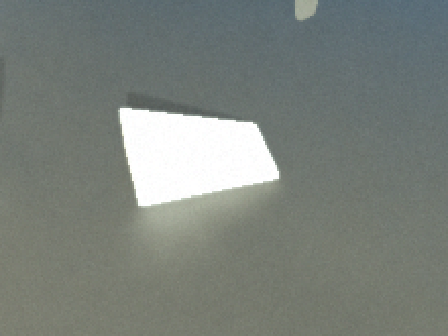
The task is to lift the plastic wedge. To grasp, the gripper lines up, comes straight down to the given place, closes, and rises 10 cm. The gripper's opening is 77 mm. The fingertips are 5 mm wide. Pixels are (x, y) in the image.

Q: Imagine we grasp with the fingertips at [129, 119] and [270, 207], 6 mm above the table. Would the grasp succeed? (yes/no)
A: yes
